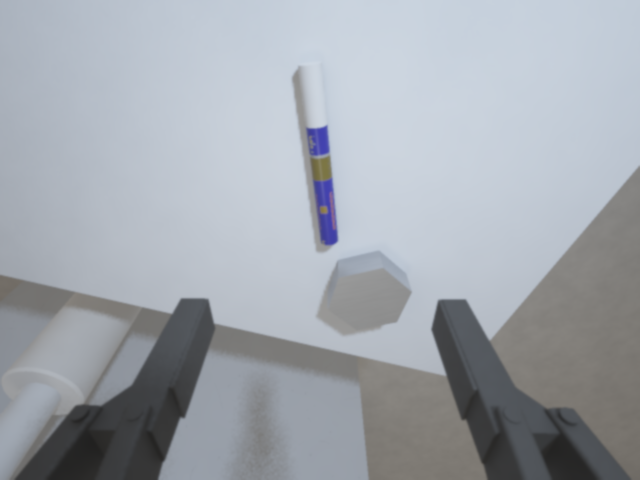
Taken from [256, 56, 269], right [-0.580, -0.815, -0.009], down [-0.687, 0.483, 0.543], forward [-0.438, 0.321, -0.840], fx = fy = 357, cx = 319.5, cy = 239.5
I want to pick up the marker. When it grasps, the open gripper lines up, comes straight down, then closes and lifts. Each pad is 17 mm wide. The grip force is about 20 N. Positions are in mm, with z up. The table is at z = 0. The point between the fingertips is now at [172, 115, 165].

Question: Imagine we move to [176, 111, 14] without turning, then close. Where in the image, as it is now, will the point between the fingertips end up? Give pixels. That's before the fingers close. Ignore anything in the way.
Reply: [324, 163]

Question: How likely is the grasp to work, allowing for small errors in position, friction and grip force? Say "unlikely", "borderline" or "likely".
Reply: borderline
